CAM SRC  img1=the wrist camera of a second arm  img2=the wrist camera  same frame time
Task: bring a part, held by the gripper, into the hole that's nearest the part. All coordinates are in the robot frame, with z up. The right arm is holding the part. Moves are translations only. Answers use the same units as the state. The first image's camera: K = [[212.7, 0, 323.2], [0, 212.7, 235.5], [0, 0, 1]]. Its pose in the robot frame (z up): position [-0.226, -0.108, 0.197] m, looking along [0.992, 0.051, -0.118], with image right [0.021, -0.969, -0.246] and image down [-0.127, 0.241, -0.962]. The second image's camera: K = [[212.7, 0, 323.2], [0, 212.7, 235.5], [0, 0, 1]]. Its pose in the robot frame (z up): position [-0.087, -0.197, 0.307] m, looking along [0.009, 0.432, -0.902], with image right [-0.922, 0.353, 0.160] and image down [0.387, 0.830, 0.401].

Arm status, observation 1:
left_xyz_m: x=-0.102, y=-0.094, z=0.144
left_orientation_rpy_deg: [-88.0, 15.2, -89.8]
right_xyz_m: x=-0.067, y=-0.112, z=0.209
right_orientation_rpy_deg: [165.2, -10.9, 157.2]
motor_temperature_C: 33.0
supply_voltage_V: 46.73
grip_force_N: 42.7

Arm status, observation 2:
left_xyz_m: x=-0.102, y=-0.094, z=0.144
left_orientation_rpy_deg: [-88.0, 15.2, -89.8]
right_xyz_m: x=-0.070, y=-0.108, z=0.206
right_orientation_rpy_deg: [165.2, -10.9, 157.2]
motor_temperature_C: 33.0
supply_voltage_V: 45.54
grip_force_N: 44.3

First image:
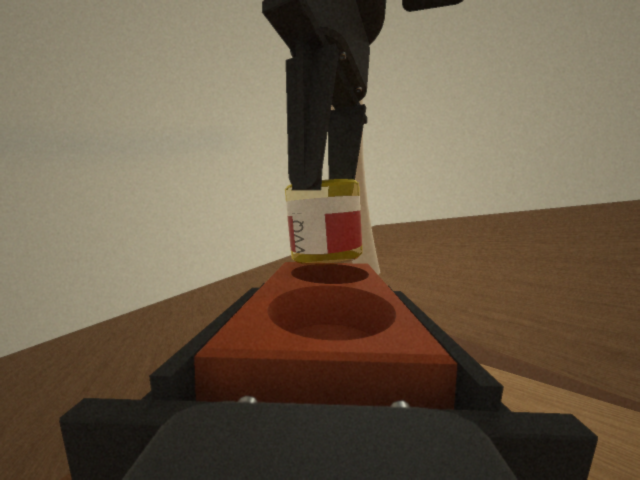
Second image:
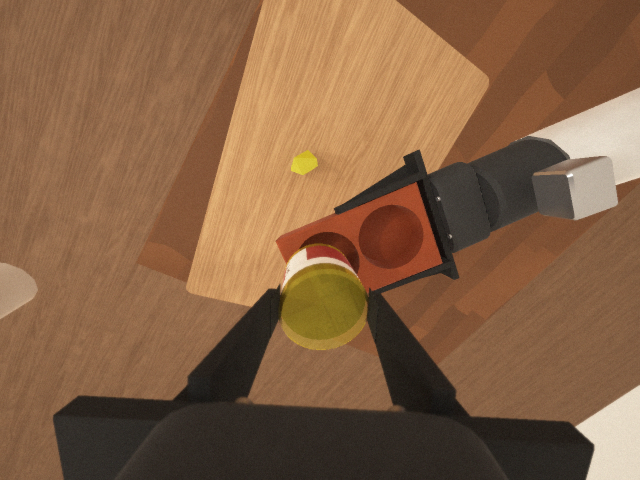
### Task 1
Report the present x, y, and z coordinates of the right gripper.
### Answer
x=-0.070, y=-0.108, z=0.206
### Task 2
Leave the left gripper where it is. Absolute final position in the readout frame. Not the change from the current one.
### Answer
x=-0.102, y=-0.094, z=0.144
